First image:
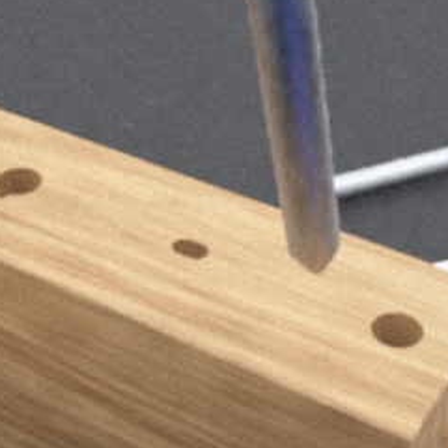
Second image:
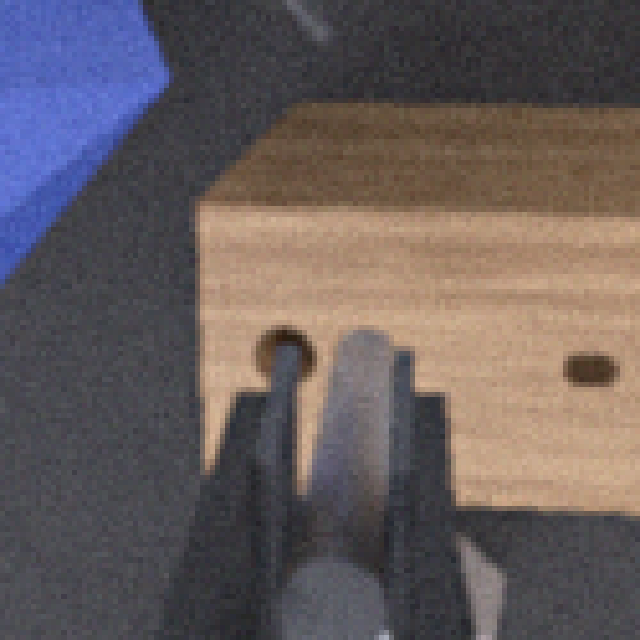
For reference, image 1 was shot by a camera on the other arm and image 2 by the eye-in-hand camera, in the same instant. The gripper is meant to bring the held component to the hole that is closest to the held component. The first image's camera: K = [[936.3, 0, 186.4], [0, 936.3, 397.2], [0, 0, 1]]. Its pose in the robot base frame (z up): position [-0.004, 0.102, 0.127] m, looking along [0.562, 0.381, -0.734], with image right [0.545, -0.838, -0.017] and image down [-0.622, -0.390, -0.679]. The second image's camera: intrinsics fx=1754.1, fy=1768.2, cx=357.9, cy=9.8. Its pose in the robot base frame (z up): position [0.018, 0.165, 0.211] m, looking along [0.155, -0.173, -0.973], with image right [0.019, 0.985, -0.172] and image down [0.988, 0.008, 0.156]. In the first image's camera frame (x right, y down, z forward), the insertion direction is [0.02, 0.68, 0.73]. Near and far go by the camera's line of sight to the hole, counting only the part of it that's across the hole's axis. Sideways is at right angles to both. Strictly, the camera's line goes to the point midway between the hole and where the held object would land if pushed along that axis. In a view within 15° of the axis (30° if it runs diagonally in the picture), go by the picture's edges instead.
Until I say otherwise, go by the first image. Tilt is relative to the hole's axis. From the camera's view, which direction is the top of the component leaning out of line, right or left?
Left
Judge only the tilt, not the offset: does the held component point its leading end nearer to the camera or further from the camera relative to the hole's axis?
Further
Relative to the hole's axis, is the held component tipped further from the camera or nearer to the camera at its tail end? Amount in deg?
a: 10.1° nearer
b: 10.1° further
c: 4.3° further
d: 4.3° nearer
d
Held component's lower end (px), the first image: [317, 268]
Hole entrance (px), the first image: [397, 330]
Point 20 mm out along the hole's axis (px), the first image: [424, 192]
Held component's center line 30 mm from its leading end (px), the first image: [284, 30]
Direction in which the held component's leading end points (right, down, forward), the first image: [0.20, 0.64, 0.74]
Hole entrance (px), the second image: [285, 357]
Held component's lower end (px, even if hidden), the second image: [367, 352]
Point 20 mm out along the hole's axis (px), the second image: [237, 436]
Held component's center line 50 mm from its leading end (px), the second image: [345, 522]
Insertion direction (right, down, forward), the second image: [0.17, -0.16, 0.97]
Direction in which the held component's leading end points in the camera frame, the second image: [0.03, -0.03, 1.00]
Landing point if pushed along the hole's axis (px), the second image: [381, 323]
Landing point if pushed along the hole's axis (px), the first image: [311, 319]
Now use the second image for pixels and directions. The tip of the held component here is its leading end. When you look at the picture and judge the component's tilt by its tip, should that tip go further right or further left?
The tip should go further right.
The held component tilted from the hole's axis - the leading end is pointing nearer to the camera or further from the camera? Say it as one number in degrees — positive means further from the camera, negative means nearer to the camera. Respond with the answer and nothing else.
10.4
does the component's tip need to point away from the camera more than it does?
no
